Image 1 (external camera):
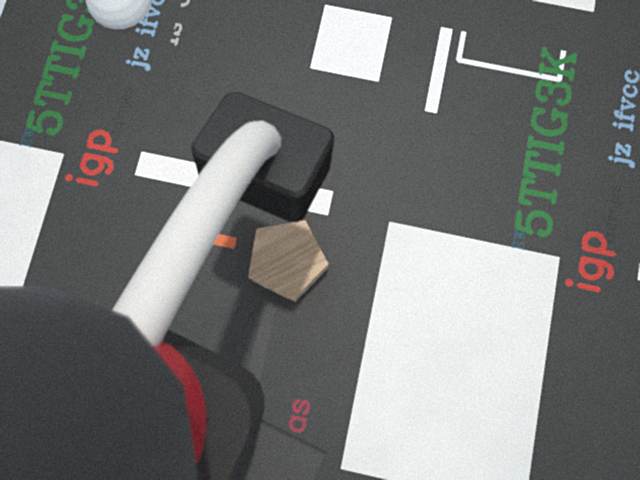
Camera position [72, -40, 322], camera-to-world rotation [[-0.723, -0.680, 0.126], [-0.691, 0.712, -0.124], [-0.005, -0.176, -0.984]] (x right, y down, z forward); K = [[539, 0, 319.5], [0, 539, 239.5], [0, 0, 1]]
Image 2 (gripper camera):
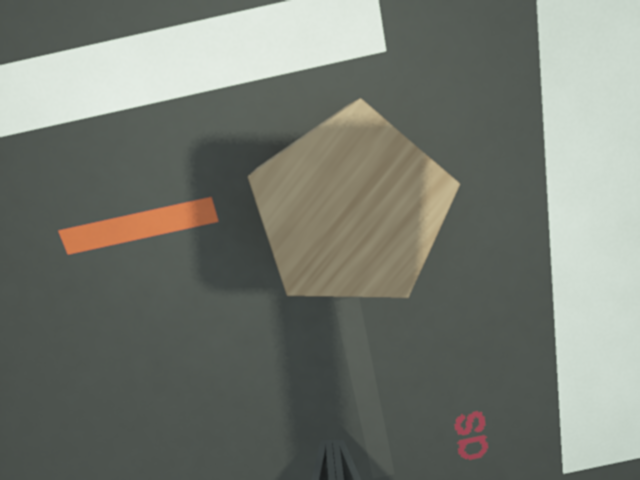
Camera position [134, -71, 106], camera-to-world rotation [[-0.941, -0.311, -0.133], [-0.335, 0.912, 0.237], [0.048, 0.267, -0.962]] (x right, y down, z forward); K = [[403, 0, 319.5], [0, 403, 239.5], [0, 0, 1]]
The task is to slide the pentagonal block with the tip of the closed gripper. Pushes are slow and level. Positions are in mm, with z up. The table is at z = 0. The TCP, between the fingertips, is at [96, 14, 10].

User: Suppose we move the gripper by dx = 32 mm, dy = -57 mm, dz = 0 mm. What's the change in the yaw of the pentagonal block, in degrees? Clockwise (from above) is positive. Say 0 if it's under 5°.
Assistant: 22
